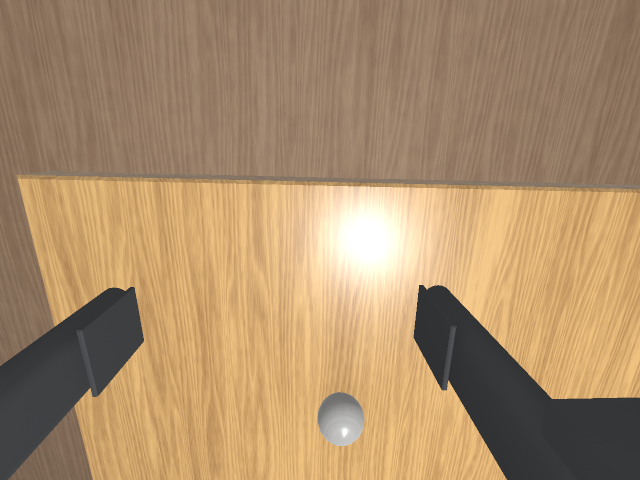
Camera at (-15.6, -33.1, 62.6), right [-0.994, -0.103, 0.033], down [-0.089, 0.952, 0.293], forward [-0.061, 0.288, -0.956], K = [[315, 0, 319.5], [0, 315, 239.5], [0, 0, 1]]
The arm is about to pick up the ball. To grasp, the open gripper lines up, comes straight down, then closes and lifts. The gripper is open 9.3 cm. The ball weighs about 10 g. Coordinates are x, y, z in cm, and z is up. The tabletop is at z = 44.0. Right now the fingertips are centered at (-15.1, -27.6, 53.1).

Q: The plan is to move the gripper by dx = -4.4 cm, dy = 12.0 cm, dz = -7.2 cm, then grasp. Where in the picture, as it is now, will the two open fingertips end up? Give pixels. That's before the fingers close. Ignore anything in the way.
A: (273, 421) and (410, 418)

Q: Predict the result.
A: It's held firmly, and lifts cleanly.
